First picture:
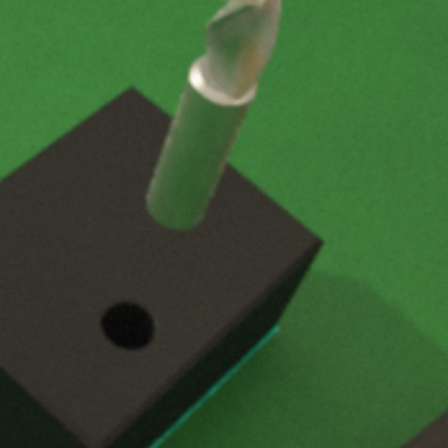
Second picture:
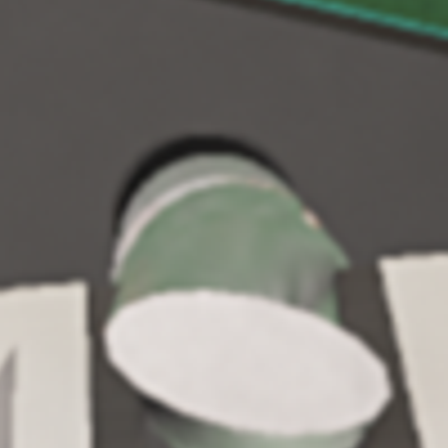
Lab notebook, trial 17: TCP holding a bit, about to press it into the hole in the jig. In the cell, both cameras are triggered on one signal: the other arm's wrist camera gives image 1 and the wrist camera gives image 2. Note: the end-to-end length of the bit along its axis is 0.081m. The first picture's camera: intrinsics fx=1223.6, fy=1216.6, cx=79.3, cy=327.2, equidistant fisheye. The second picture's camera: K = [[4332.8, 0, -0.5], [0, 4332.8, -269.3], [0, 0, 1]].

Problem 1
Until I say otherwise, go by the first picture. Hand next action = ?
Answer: It's lined up and straight, so guide it straight in.
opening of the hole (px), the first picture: [129, 324]
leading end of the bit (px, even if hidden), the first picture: [174, 208]
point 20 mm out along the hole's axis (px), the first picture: [149, 273]
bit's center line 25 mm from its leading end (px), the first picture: [208, 120]
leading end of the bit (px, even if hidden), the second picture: [214, 252]
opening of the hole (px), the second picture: [205, 220]
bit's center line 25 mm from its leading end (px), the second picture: [222, 277]
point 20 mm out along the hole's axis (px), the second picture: [209, 235]
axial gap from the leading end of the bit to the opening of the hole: 41.7 mm
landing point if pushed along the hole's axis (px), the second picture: [205, 219]
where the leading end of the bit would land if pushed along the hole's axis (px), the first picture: [129, 324]
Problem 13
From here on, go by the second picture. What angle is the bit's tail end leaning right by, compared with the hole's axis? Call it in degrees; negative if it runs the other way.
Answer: 0
